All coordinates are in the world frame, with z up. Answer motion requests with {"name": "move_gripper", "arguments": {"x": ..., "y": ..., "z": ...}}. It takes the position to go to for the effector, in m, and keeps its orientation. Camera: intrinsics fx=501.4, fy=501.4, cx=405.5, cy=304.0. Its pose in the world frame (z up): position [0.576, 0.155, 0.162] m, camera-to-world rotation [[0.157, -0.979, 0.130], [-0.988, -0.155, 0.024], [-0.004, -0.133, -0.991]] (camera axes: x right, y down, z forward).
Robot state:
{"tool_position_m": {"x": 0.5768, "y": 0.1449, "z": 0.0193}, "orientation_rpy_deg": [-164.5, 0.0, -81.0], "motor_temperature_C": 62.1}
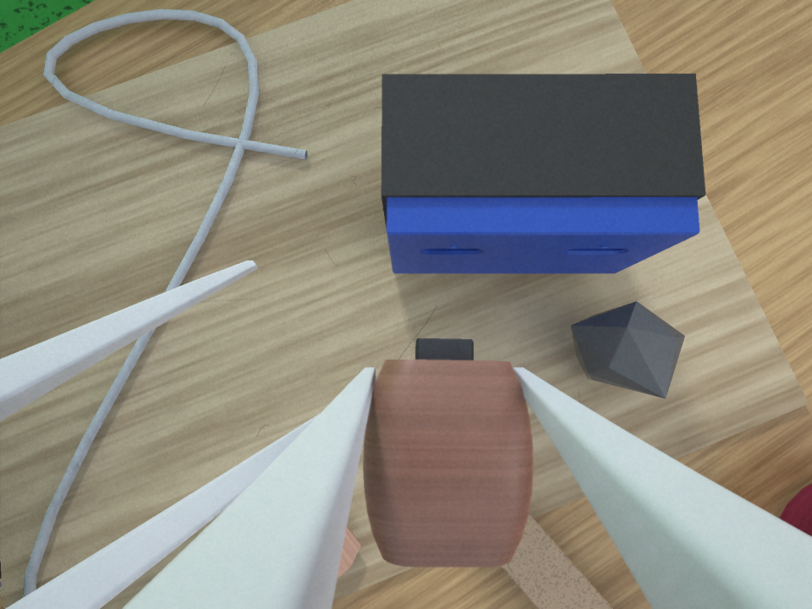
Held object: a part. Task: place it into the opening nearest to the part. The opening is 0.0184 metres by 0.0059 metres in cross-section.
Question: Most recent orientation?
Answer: [-164.5, 0.0, -81.0]
